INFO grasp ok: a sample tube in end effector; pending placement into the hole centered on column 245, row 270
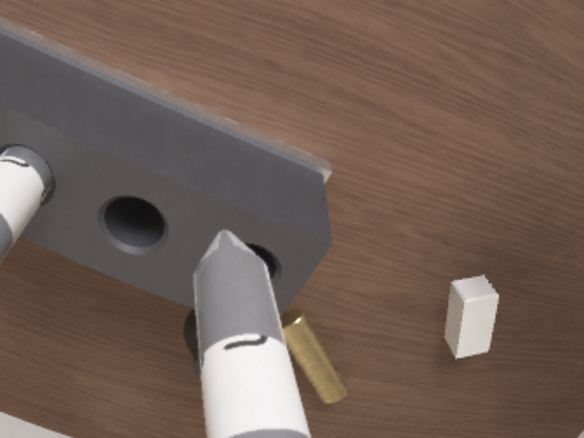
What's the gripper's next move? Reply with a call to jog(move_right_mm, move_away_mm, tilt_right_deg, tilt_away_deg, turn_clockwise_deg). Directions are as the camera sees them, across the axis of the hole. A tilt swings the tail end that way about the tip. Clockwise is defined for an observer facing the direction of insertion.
jog(7.9, 21.2, -10, 1, 0)
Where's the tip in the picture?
(224, 237)
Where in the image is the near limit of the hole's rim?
(248, 247)
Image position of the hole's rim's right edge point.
(276, 273)
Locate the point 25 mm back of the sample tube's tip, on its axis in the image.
(233, 294)
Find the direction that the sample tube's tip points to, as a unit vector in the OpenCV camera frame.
[-0.18, -0.41, 0.89]
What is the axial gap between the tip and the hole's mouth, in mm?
9.5
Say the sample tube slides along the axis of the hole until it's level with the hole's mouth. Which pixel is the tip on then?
(227, 218)
